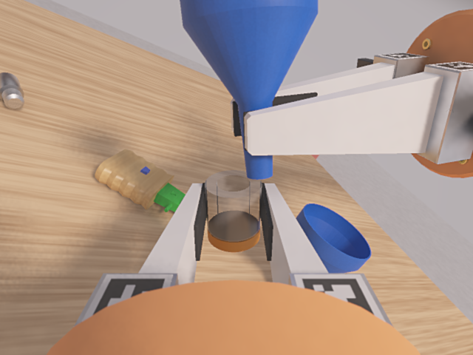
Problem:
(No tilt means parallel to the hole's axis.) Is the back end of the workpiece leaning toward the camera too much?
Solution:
No
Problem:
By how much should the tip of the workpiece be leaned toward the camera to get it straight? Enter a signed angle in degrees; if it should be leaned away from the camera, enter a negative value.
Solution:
-11°
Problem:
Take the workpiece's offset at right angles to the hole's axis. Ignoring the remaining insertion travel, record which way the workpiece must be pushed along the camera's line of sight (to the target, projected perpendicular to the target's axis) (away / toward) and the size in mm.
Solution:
Away, 1.5 mm
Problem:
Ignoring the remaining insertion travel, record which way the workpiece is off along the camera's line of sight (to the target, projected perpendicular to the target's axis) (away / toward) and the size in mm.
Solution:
Toward, 1.5 mm
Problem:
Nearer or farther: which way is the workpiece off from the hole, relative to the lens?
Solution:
Nearer
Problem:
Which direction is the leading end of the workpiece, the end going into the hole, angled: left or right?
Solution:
right
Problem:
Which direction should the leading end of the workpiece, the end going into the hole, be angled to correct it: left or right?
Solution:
left
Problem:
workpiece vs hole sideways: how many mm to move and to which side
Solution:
11.2 mm, left
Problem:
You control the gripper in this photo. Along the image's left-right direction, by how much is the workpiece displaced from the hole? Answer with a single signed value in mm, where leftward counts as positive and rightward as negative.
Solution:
-11.2 mm
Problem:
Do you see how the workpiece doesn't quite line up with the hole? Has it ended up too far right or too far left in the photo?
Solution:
It's ended up too far right.
